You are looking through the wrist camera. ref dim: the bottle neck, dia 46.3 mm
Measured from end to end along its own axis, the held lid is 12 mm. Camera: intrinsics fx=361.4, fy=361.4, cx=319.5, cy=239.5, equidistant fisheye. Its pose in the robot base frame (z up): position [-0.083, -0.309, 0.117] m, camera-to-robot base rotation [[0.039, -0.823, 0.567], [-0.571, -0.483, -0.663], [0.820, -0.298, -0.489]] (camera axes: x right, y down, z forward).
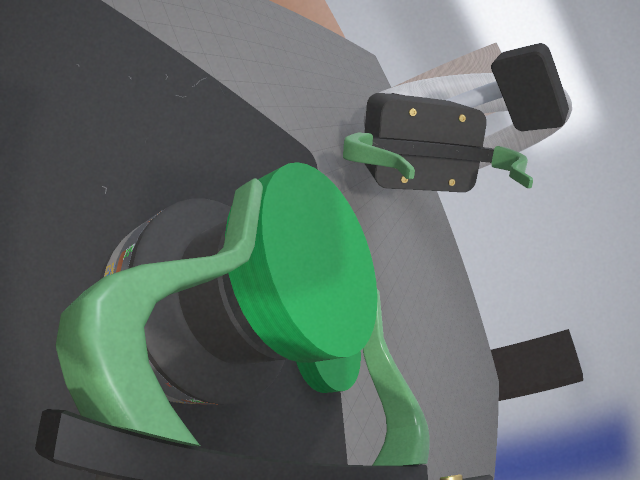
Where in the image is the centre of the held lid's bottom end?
[295, 267]
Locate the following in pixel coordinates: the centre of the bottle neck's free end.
[278, 281]
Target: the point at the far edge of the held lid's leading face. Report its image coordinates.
[337, 255]
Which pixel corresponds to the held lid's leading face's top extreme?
[268, 179]
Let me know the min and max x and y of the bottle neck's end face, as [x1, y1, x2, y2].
[222, 211, 320, 355]
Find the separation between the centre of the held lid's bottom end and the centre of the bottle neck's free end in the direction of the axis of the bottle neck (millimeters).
10 mm
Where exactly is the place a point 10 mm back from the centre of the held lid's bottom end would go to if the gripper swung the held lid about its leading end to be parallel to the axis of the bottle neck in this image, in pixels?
[325, 257]
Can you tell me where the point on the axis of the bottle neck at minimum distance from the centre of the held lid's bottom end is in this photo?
[304, 273]
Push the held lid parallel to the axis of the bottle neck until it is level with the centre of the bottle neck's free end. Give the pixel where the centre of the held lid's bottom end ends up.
[268, 276]
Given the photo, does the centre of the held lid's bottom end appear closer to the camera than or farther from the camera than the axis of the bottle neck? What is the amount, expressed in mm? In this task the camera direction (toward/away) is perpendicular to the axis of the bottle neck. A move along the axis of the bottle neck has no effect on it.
closer, 4 mm
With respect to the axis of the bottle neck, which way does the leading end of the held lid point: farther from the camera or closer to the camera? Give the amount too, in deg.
0 degrees
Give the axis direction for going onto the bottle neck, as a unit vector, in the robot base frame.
[0.00, 0.00, -1.00]
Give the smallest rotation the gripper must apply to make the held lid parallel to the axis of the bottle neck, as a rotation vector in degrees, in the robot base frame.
[0, 0, 0]
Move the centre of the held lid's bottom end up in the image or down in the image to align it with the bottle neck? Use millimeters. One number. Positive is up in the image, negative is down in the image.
-2
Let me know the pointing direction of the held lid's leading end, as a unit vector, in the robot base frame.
[0.00, 0.00, -1.00]
